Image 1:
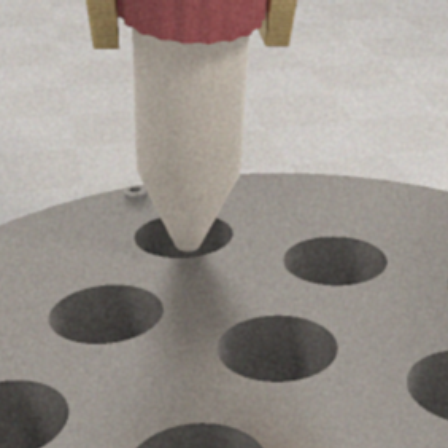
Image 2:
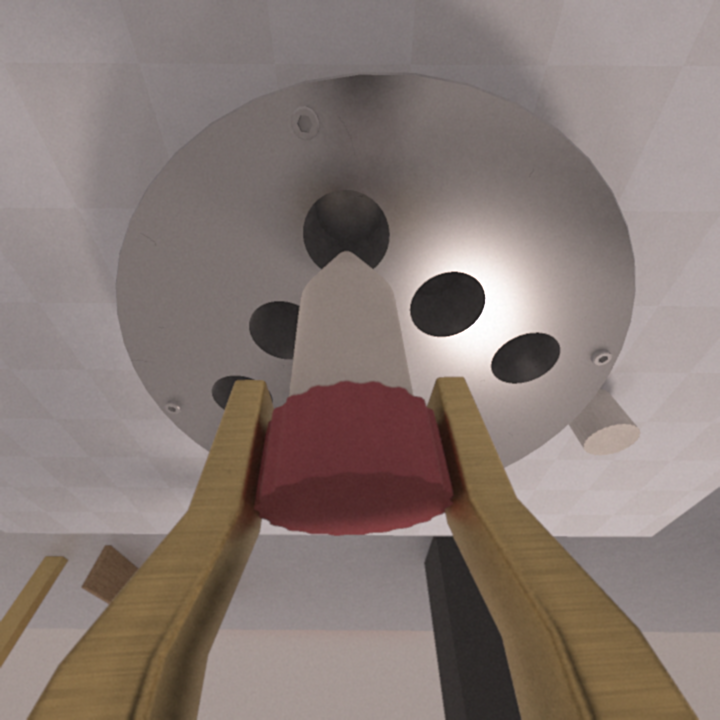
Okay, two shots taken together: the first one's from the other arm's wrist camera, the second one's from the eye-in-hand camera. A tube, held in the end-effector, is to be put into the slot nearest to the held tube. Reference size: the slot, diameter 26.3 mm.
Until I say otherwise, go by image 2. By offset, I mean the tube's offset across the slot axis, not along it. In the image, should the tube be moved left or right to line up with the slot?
Left
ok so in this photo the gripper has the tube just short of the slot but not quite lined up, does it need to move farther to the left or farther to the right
farther to the left
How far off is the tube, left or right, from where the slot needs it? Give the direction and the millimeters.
0.7 mm right
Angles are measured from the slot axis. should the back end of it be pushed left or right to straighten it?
left
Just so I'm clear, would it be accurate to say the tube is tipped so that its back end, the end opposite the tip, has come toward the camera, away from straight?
No
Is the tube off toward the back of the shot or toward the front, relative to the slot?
Toward the back
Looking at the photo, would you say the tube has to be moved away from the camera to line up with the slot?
No
